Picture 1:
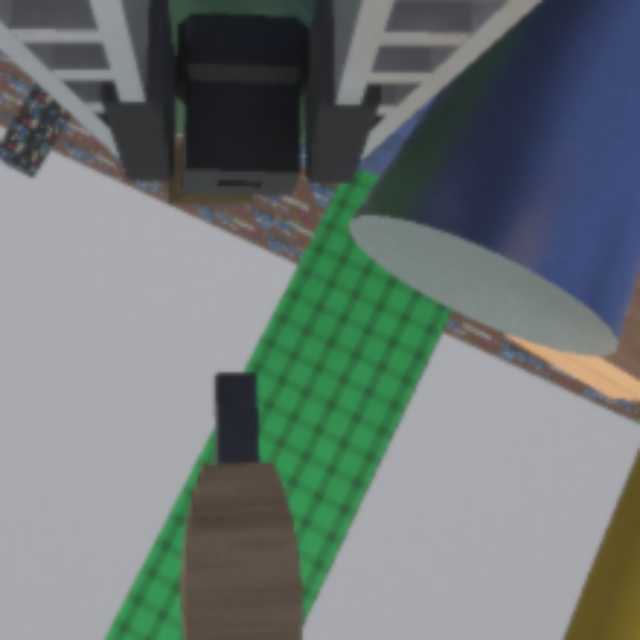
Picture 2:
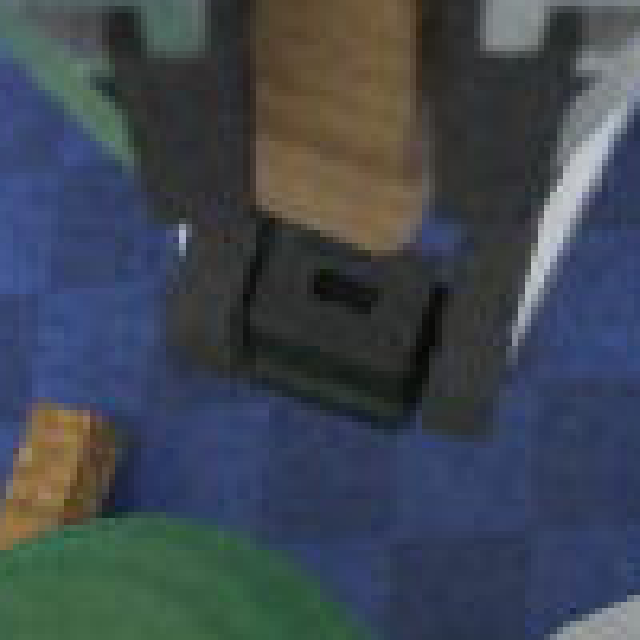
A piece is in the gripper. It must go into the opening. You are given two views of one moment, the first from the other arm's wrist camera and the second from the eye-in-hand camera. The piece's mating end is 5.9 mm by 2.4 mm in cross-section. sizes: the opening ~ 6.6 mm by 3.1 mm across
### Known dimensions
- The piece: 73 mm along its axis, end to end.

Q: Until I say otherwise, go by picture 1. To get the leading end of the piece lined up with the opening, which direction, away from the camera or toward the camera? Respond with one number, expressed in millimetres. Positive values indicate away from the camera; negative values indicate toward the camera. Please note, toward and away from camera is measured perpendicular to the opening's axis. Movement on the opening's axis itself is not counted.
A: -2.8
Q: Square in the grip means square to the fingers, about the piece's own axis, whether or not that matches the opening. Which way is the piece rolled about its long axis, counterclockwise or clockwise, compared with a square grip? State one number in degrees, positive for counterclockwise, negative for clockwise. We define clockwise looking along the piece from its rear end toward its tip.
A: -22
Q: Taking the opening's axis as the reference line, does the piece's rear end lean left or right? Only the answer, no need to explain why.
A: right
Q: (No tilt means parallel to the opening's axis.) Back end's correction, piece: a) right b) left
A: b
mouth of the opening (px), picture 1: [239, 183]
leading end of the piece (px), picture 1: [235, 373]
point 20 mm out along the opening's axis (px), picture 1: [238, 321]
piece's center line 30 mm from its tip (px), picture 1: [241, 600]
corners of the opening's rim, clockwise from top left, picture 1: [217, 180], [263, 181], [261, 187], [216, 185]
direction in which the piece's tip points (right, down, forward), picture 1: [-0.02, -0.96, 0.26]
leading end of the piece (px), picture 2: [329, 245]
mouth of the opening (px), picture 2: [344, 291]
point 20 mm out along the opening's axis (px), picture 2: [342, 237]
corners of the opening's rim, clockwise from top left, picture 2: [318, 266], [380, 287], [370, 315], [308, 295]
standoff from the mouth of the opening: 27.0 mm
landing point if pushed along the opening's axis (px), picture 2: [334, 317]
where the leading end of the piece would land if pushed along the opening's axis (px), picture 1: [237, 188]
